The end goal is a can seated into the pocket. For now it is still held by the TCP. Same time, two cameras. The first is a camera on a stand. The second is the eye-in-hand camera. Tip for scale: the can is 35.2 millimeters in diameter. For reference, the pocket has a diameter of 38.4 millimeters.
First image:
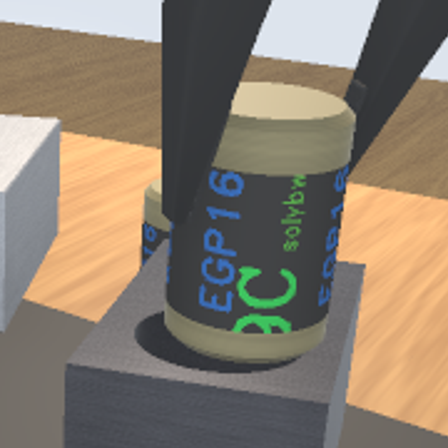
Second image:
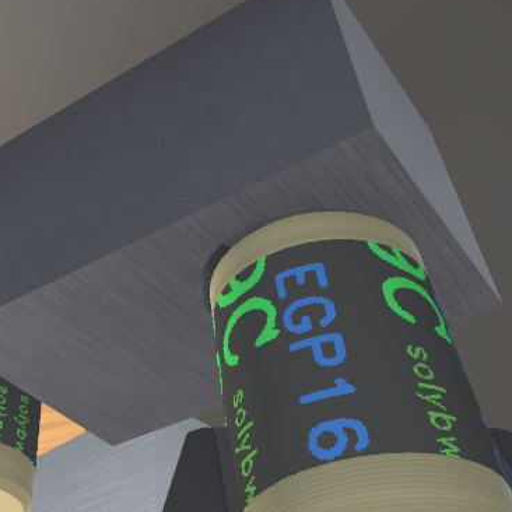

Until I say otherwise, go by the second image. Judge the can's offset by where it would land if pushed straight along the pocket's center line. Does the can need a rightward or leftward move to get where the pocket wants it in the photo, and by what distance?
Leftward, 1 mm

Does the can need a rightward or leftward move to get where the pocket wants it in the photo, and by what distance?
Leftward, 1 mm

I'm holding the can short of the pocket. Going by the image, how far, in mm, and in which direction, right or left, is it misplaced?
1 mm, right

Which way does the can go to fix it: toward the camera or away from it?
Away from the camera, 7 mm.

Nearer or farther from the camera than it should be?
nearer
